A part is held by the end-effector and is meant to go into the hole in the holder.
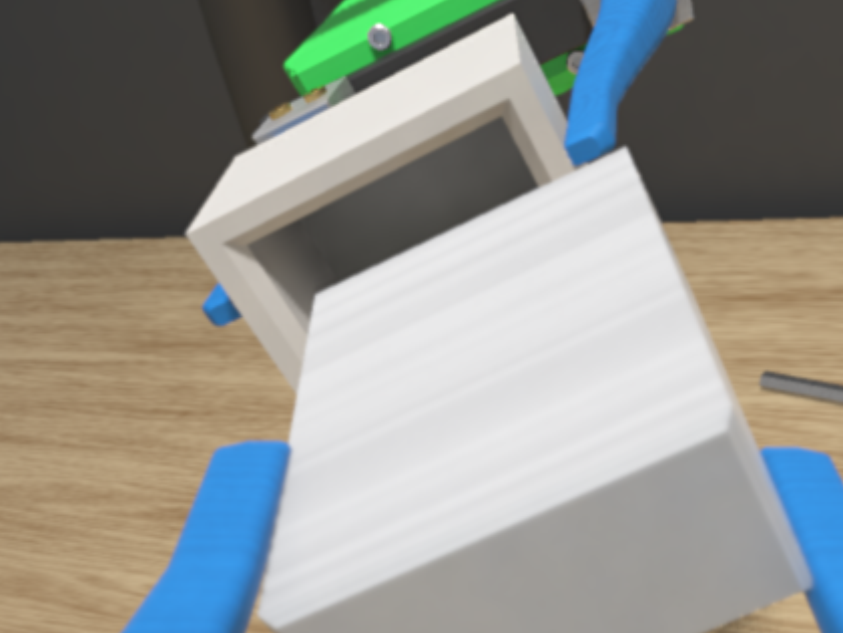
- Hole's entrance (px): (408, 248)
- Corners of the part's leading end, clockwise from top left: (329, 294), (619, 156), (677, 279), (402, 405)
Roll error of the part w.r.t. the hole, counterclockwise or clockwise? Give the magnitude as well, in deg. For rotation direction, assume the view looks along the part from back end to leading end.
Clockwise, 1°
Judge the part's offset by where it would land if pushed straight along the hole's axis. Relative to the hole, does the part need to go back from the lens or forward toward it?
Back from the lens, 5.6 mm.
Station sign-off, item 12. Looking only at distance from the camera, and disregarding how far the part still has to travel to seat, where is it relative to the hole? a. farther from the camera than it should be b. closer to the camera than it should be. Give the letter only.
b
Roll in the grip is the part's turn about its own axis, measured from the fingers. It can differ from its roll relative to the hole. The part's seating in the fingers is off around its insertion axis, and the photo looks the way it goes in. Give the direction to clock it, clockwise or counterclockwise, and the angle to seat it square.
clockwise, 28°
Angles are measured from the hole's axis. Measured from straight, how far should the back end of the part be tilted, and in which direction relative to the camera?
4°, toward the camera
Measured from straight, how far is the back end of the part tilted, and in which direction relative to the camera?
4°, away from the camera
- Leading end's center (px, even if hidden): (505, 286)
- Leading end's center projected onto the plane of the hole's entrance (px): (502, 213)
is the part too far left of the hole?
no
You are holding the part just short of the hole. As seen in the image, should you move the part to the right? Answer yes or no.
No
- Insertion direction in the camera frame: [-0.09, -0.46, 0.89]
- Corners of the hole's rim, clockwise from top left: (243, 250), (502, 119), (568, 246), (321, 367)
